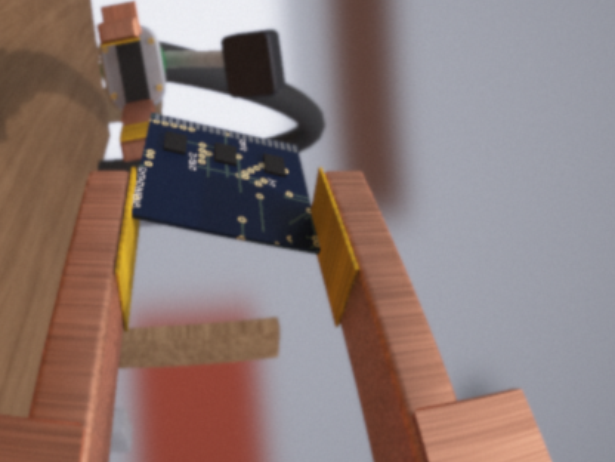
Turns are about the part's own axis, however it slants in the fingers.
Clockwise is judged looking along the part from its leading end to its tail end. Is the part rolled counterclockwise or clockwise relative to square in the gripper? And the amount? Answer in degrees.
14 degrees counterclockwise
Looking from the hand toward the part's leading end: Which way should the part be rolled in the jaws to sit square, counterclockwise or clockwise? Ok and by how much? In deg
14 degrees counterclockwise
